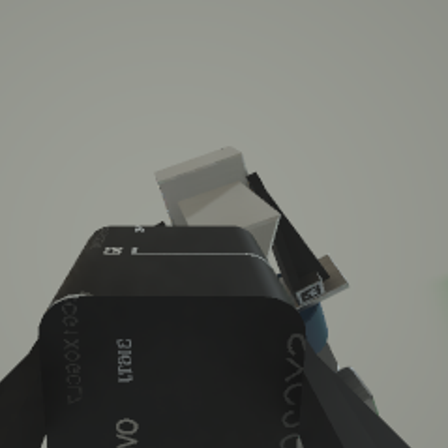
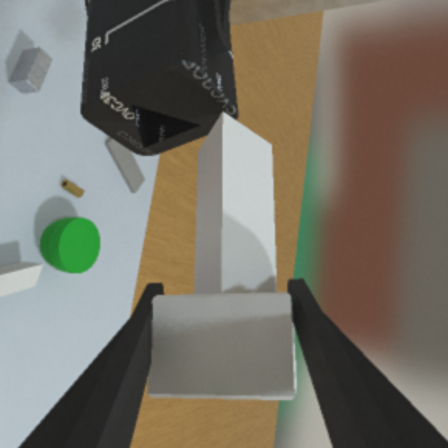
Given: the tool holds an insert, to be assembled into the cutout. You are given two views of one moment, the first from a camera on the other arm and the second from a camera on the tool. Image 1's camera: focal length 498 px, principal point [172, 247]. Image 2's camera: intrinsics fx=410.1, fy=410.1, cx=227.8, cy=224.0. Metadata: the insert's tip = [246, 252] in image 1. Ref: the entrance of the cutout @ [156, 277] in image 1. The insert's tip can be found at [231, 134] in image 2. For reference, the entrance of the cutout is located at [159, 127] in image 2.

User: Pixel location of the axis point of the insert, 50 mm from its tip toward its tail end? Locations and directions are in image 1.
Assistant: [218, 215]
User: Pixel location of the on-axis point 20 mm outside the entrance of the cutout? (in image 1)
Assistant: [158, 258]
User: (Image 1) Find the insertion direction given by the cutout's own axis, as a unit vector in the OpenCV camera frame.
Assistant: [0.00, 0.28, -0.96]
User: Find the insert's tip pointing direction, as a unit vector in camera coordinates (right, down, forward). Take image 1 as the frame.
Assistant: [0.10, 0.31, -0.94]
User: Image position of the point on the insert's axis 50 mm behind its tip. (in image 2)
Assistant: [230, 265]
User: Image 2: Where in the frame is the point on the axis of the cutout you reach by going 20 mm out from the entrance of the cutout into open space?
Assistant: [159, 170]
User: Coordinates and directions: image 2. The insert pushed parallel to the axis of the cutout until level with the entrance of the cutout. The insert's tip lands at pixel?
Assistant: [228, 106]
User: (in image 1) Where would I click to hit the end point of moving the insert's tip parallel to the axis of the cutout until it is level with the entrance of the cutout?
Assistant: [252, 264]
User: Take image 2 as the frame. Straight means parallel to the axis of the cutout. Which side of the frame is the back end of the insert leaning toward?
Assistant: Left
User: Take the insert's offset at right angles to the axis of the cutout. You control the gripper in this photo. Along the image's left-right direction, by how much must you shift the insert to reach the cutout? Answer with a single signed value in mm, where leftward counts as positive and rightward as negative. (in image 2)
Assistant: +27.8 mm
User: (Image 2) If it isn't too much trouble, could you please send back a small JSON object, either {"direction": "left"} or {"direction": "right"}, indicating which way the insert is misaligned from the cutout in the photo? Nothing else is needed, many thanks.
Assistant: {"direction": "right"}
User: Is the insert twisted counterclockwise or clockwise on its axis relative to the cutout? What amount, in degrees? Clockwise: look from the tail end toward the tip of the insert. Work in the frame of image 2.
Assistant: clockwise, 18°
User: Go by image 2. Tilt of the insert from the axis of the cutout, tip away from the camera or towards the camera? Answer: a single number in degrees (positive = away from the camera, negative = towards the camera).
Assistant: -5
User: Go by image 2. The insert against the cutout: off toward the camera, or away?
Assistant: toward the camera
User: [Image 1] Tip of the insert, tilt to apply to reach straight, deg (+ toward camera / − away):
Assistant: 3°
